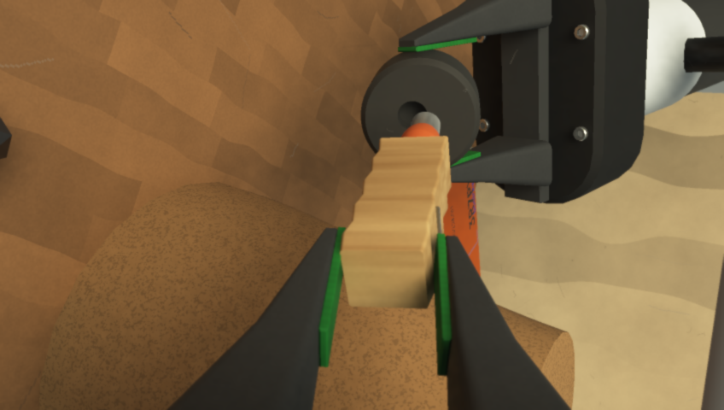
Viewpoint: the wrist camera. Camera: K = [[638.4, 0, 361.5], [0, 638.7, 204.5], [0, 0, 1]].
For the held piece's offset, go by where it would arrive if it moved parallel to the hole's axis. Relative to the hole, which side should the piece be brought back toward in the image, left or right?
Left

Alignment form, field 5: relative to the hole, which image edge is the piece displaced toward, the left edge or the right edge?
Right edge

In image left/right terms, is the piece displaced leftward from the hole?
No

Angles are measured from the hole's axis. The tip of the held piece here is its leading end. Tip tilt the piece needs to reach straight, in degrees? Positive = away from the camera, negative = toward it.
+8°

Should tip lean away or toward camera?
away

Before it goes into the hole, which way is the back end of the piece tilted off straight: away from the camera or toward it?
The back end is tilted 8° away from the camera.

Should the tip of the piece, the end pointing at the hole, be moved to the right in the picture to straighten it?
No

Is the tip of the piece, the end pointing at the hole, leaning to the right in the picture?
Yes

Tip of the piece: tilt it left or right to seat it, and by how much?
Left by 2°

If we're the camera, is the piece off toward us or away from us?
toward us
